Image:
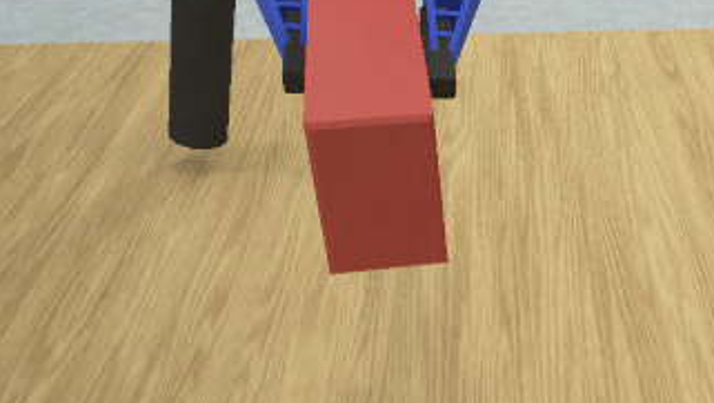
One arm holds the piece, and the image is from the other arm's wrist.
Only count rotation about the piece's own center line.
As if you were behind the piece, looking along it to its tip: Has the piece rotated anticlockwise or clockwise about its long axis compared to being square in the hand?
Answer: Clockwise

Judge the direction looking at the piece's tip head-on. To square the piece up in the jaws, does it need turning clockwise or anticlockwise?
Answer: Clockwise

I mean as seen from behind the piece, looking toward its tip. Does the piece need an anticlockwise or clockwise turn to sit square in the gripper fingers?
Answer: Anticlockwise
